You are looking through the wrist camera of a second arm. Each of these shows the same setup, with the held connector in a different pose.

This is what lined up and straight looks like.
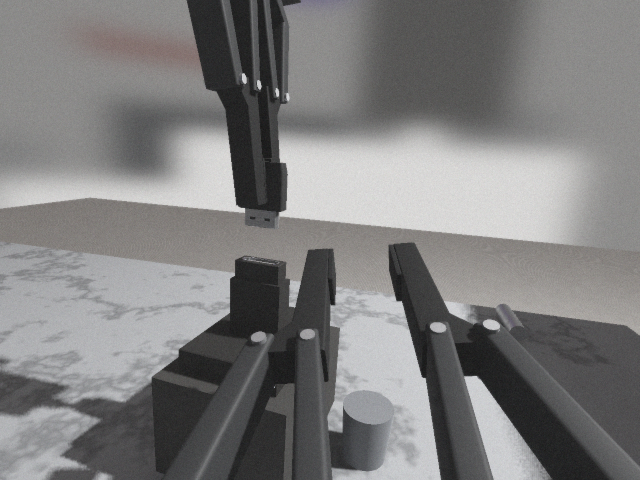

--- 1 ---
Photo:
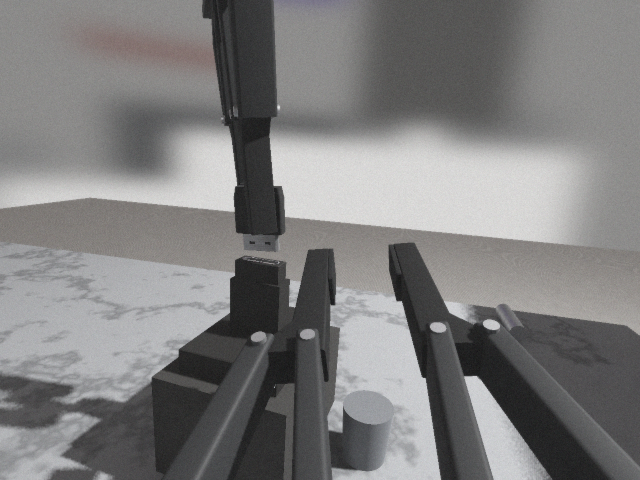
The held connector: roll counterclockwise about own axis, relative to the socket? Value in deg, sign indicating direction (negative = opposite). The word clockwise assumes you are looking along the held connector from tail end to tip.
8

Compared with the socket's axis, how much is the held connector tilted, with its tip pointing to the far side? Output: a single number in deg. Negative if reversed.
3

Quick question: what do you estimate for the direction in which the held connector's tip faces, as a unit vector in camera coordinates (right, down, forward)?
[0.00, 0.96, 0.29]

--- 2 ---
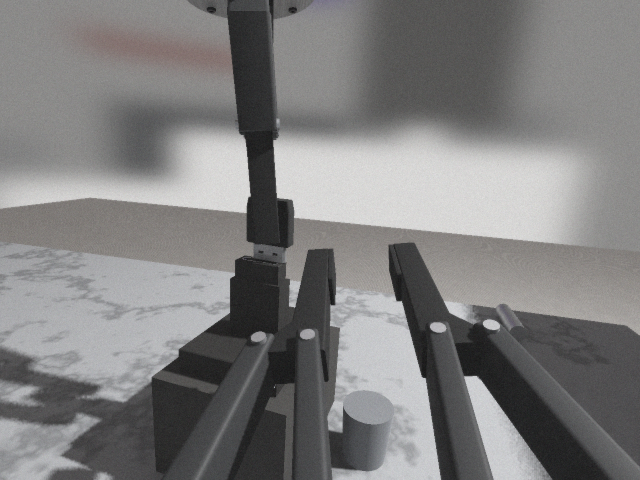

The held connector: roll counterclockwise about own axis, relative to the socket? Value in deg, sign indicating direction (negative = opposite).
-2

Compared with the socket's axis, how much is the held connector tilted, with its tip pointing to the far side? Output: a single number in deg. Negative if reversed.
3

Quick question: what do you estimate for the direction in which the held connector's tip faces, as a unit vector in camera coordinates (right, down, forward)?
[-0.05, 0.96, 0.27]

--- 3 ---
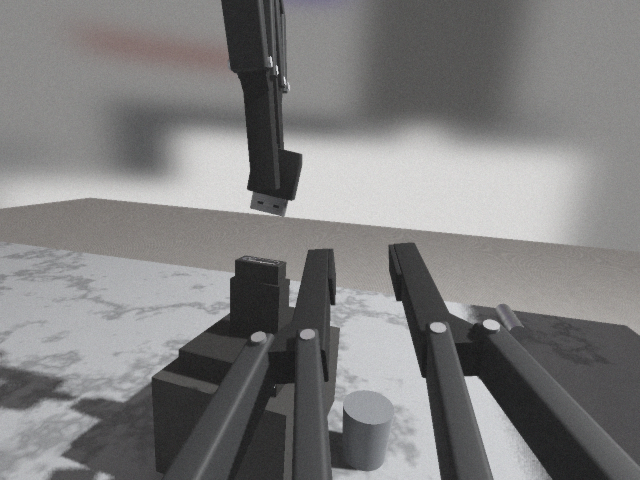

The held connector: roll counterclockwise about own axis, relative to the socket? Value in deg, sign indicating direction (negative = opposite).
14

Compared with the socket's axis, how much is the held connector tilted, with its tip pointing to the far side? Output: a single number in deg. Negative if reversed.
3

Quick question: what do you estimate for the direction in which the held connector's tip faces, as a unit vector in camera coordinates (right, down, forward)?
[-0.23, 0.94, 0.24]

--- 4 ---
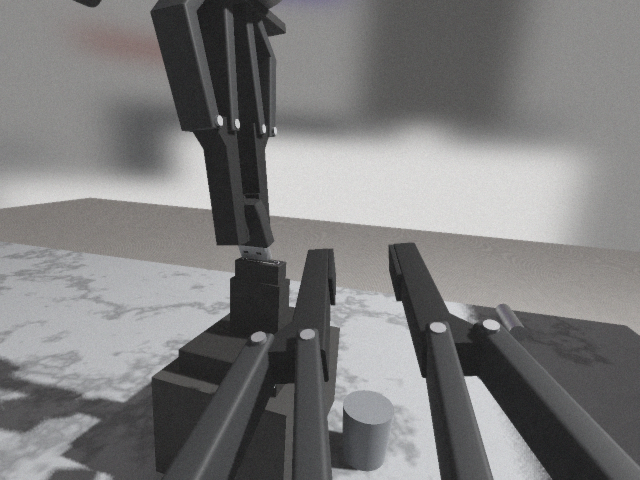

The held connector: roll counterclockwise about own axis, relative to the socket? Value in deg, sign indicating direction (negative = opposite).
-9

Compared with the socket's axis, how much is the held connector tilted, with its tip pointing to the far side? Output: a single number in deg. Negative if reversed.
15

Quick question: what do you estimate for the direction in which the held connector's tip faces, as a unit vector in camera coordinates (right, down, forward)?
[0.18, 0.85, 0.50]

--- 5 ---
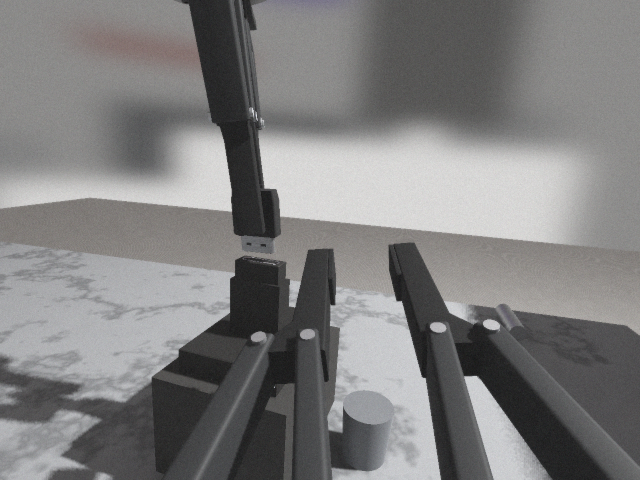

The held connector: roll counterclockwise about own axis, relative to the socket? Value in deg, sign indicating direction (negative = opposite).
-1

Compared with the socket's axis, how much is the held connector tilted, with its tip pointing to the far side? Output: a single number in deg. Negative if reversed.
4

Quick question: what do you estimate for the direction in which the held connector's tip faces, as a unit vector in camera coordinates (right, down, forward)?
[0.02, 0.95, 0.30]

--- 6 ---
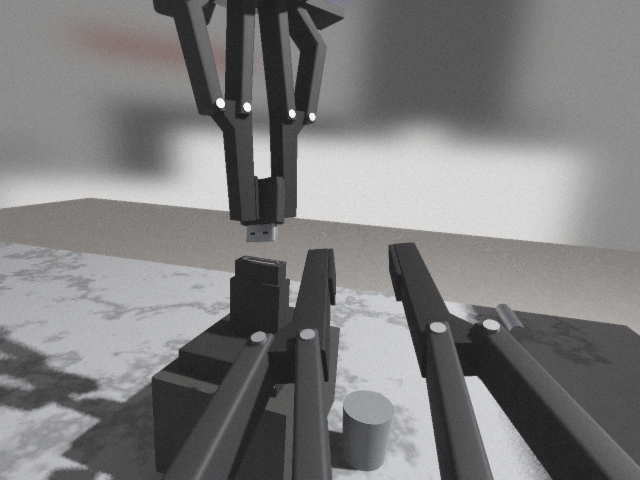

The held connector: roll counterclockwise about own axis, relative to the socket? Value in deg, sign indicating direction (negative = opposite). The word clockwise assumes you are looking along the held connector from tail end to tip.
-12

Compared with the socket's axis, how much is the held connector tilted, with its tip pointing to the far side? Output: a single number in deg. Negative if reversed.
-20

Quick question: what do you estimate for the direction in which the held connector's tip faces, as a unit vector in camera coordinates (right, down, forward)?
[-0.02, 0.99, -0.12]

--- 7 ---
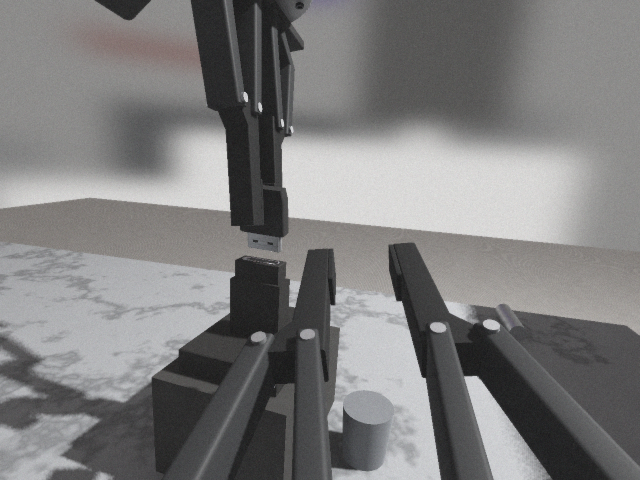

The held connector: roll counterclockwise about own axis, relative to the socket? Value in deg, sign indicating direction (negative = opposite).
0

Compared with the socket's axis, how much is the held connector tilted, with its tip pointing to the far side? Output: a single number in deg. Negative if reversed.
10

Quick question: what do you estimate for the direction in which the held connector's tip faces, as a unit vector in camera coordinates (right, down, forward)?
[-0.03, 0.91, 0.40]
